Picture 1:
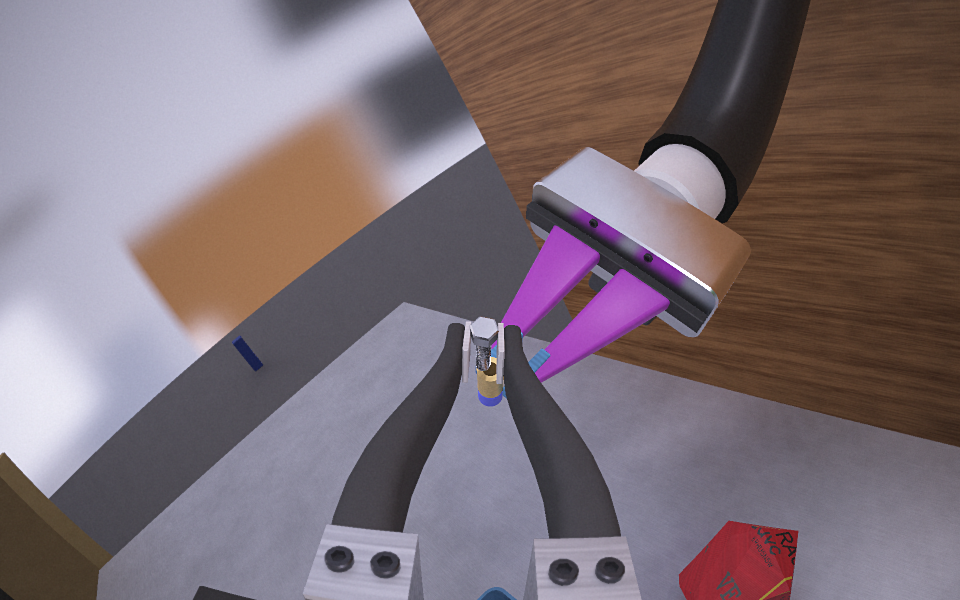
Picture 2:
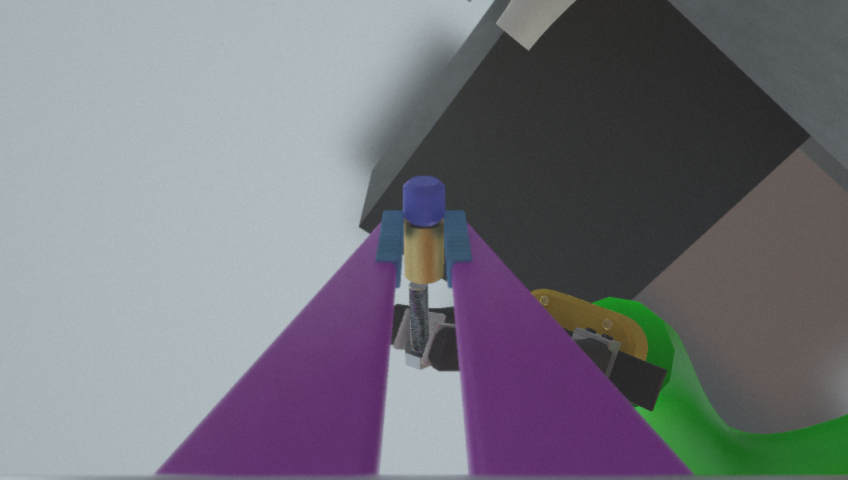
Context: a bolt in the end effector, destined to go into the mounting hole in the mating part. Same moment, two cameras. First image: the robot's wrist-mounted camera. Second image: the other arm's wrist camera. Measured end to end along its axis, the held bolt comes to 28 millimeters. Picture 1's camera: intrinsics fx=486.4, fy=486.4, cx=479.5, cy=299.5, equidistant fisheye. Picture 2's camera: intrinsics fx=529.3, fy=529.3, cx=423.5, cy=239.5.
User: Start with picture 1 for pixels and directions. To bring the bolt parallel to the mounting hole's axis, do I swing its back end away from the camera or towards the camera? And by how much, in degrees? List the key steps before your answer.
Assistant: Tip at (482, 364)
20 mm back along its center line: (483, 339)
If it were straight, that would be at (482, 339)
The difference has a component of 0.3 px away from the camera
At about 2.36 px/mm, that's 0.3 / 2.36 = 0.1 mm
Its back end leans asin(0.1 / 20) = 0° that way
=> 0°
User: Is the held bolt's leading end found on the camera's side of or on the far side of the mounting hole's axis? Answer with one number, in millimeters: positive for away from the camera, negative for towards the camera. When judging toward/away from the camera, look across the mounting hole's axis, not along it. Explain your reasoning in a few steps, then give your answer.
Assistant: Picture 1: tip at (482, 364), mounting hole at (490, 369)
Picture 2: tip at (418, 284), mounting hole at (423, 273)
Let g be the gap along the axis, d the offset away from picture 1's camera, and s the offset to the right in picture 1
s ≈ -3.0 mm
In picture 1 it looks 1.6 mm out along the axis: 0.45 g + 0.89 d + 0.01 s = 1.6
In picture 2 it looks 3.2 mm out along the axis: 0.86 g + 0.37 d + 0.35 s = 3.2
Solving: g = 5.3 mm, d = -0.9 mm
=> -0.9
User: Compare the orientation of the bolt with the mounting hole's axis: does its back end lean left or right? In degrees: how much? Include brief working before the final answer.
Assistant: Tip at (482, 364)
20 mm back along its center line: (483, 339)
If it were straight, that would be at (482, 339)
The difference has a component of 1.8 px right
At about 2.73 px/mm, that's 1.8 / 2.73 = 0.7 mm
Its back end leans asin(0.7 / 20) = 2° that way, so its tip points left
=> Right, 2°
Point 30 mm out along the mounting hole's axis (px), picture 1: (490, 331)
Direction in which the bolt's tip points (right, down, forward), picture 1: [-0.01, 0.58, 0.81]
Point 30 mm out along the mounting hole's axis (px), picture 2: (423, 355)
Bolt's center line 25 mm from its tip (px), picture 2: (420, 352)
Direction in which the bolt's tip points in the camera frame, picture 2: [-0.02, -0.90, -0.43]
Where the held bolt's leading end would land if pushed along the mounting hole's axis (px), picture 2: (418, 269)
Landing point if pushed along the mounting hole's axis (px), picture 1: (483, 370)
